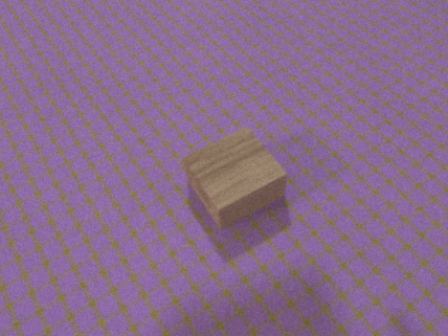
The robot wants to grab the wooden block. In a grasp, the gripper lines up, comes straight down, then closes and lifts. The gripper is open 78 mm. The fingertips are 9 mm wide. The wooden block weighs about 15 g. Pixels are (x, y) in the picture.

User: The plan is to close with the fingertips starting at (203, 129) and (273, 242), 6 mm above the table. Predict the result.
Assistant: It's held firmly, and lifts cleanly.
